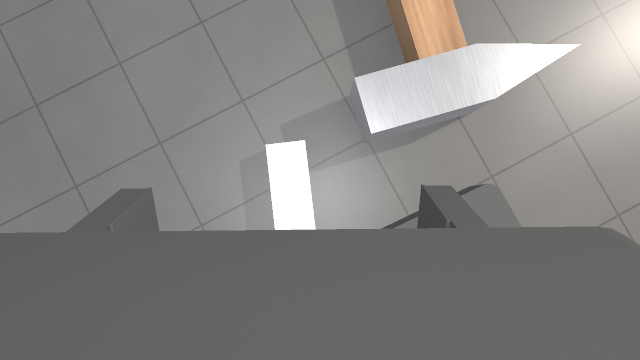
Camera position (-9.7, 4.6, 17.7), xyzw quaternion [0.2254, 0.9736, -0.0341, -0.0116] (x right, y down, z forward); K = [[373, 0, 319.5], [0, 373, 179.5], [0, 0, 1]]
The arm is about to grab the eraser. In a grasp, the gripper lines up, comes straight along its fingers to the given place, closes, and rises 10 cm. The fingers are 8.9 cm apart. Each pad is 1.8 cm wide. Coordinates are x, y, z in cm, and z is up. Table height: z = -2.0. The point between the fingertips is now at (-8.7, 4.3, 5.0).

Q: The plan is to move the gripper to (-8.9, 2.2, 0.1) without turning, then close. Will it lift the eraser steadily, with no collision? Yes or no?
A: No
